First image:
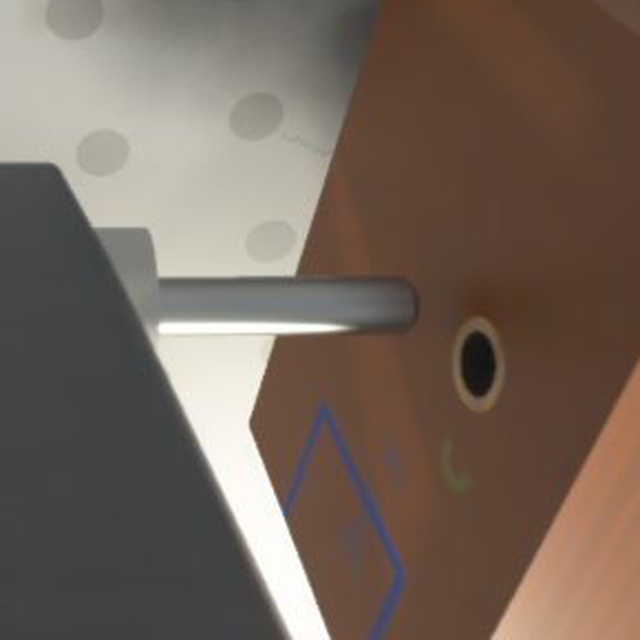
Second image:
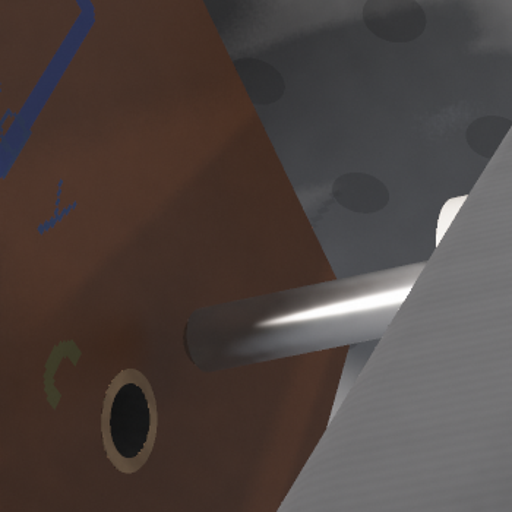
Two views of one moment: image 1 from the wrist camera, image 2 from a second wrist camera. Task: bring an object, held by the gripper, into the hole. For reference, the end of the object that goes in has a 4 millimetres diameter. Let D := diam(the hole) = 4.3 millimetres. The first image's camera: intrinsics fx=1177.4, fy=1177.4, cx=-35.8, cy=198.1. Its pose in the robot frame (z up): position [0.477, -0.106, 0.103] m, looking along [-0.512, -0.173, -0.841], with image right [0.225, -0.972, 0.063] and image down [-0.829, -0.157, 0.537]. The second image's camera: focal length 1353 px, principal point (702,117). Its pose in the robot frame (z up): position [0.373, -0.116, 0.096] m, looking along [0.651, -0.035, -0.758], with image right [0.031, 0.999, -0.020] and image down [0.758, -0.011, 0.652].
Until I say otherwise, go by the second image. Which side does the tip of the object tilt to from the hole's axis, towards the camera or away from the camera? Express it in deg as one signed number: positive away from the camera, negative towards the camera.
2.5
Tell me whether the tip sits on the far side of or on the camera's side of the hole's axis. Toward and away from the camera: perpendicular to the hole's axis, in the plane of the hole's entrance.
far side
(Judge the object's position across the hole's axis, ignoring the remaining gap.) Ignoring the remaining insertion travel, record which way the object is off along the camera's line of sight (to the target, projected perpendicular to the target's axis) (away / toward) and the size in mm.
Away, 3.9 mm
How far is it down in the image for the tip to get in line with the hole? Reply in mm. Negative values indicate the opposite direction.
4.3
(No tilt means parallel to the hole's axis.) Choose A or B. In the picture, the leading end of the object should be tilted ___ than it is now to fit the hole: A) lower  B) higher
B
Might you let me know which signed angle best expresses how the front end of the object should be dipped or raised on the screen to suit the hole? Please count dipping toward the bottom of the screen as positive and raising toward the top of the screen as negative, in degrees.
-6.0°
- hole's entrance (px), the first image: (478,364)
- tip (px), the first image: (411,305)
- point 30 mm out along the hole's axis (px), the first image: (12,344)
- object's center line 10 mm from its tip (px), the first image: (263,306)
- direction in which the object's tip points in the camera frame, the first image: [1.00, 0.00, 0.01]
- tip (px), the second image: (195,342)
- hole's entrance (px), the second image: (129,420)
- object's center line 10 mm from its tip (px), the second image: (346,311)
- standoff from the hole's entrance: 2.2 mm
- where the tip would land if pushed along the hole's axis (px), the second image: (162,344)
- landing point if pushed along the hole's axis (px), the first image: (441,306)
